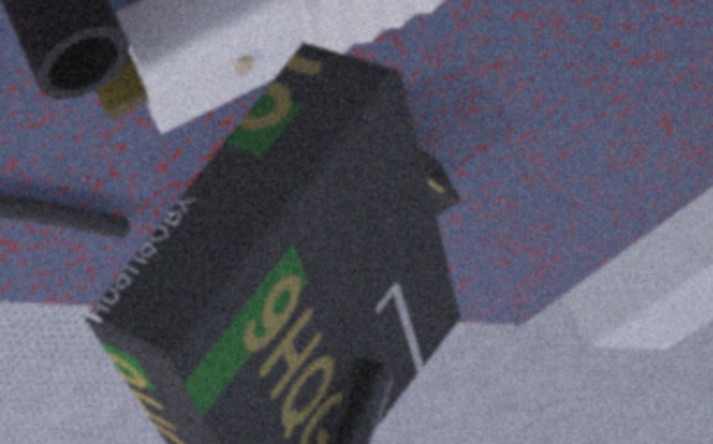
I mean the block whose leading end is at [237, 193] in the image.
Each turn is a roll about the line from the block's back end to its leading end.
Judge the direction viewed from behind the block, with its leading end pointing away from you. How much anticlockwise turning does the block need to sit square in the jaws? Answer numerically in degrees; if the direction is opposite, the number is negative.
-9
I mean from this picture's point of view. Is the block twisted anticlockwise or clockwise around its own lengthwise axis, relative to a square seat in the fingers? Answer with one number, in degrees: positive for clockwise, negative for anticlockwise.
9
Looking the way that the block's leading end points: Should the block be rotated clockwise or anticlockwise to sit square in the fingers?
clockwise
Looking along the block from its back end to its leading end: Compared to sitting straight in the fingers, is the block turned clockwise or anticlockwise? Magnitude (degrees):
9 deg anticlockwise
